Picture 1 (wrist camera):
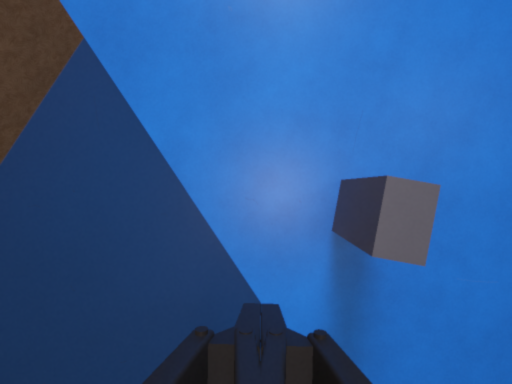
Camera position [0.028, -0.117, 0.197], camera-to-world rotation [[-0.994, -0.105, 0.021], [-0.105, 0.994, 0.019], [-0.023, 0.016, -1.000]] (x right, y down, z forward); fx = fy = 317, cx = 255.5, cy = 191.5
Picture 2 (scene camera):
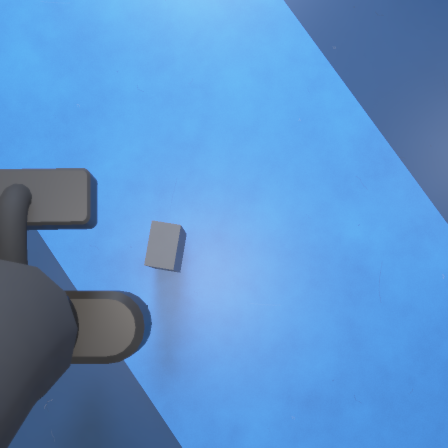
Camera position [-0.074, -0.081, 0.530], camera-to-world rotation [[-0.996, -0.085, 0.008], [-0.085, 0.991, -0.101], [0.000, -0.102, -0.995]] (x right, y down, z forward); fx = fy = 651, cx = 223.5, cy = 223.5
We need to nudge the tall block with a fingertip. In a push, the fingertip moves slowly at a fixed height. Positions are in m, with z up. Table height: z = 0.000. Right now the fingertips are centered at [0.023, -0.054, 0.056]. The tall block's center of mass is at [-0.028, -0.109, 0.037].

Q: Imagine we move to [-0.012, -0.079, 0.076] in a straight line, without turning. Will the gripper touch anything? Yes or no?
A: No
